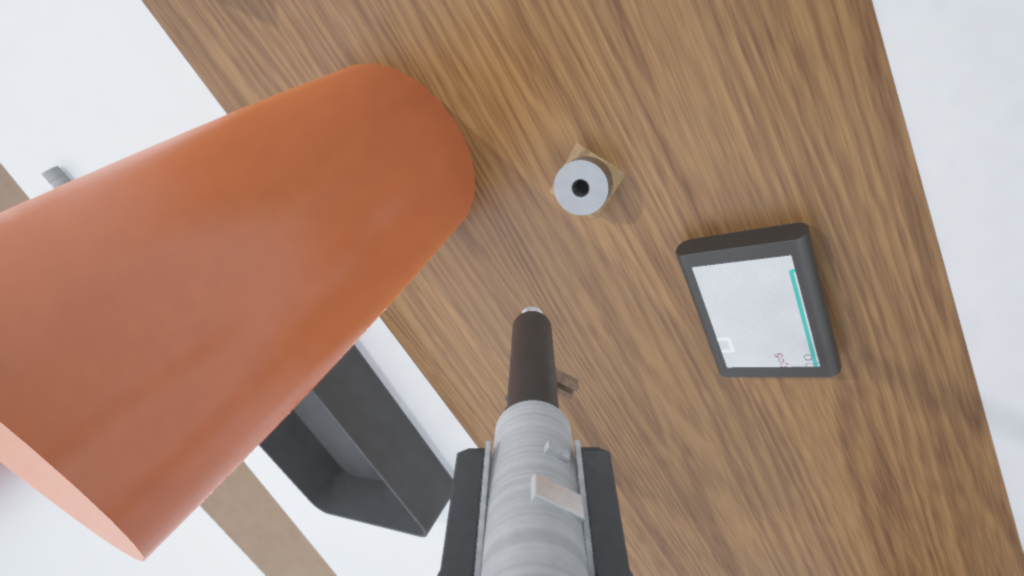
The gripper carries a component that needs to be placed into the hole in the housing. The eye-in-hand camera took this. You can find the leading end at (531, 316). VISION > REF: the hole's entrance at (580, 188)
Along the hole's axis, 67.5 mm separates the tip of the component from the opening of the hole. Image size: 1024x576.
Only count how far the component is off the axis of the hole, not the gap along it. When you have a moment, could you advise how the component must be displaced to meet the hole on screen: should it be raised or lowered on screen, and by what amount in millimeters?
Raised, 15.0 mm

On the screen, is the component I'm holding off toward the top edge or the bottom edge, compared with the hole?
bottom

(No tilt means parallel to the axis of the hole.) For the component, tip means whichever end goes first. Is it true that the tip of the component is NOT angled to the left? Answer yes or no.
no

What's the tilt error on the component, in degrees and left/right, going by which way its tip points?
17° left

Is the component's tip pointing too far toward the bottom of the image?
Yes
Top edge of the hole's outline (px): (580, 179)
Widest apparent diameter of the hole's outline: 17 px
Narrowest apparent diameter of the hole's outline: 17 px
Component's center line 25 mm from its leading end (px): (532, 370)
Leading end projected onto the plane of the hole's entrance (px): (592, 234)
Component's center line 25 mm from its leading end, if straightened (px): (491, 371)
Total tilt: 17 degrees
